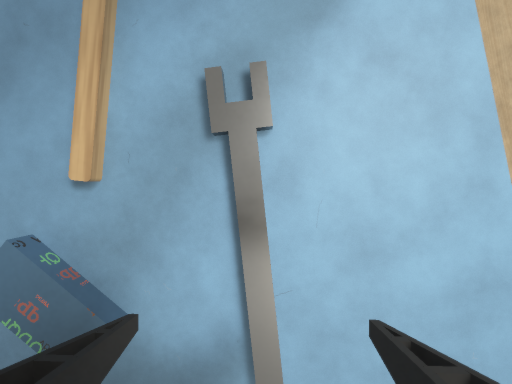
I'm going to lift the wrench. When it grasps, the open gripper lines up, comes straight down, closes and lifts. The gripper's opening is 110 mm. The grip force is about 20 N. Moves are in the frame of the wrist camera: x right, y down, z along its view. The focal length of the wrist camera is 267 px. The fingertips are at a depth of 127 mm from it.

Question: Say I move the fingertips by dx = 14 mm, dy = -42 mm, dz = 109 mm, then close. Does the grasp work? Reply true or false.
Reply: true

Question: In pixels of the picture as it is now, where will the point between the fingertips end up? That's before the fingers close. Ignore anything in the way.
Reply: (270, 215)

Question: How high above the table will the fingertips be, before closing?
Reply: 6 mm

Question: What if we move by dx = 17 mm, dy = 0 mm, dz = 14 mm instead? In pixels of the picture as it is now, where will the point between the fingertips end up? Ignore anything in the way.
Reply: (284, 311)

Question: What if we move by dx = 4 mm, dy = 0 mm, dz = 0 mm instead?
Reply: (259, 324)
